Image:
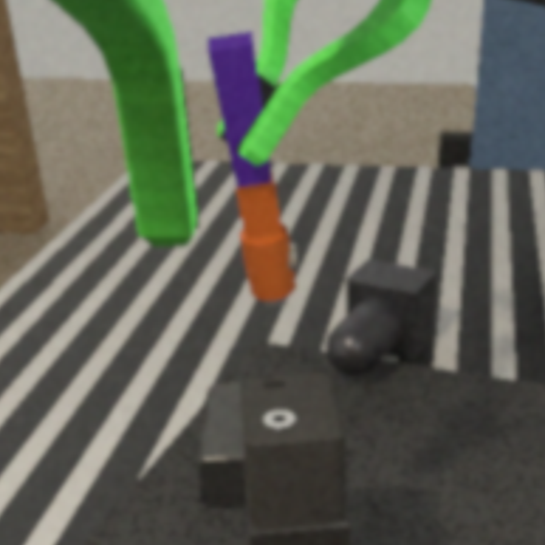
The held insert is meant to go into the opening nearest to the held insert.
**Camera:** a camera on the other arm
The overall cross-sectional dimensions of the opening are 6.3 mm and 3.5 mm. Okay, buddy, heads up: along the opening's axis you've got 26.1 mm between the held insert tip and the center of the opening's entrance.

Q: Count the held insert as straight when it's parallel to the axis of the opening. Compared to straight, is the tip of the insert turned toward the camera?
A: No

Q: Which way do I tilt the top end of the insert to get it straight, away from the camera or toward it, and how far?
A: Away from the camera, 8 degrees

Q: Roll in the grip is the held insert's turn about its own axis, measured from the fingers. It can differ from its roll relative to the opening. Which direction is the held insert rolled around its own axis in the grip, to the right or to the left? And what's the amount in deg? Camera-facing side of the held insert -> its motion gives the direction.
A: Can't tell exactly from this view: probably between 48° left and 17° right. A closer look or another angle would help.

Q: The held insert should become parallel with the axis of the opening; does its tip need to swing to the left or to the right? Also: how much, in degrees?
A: left, 6°

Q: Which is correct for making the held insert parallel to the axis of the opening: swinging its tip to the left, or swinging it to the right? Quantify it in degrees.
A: left, 6°

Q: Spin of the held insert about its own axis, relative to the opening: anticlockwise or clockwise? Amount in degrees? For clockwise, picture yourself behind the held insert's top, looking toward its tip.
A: Unclear from this view: somewhere between 44° clockwise and 21° anticlockwise. I'd look again from closer, or from another side.
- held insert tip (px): (276, 304)
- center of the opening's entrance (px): (274, 384)
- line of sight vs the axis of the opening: 59°
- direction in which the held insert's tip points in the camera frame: [0.12, 0.74, 0.66]
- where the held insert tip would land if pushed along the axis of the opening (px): (280, 386)
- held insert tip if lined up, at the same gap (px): (269, 302)
